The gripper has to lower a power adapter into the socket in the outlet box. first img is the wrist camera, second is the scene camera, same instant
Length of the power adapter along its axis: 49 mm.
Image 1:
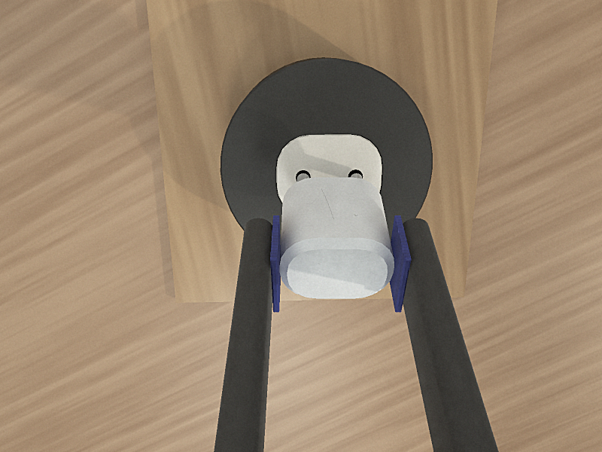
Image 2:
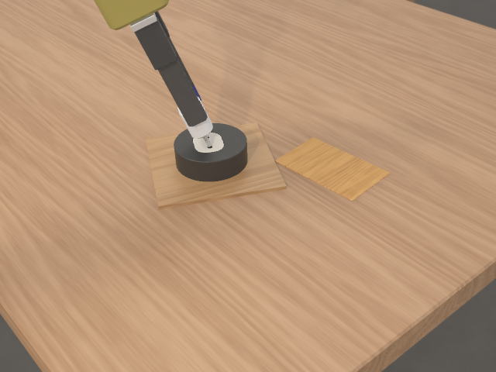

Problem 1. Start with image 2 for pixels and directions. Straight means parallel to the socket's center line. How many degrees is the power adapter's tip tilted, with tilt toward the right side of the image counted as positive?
20°
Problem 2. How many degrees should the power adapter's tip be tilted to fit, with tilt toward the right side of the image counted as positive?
-20°
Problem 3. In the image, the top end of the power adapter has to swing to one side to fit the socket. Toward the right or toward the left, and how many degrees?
Toward the right, 20°
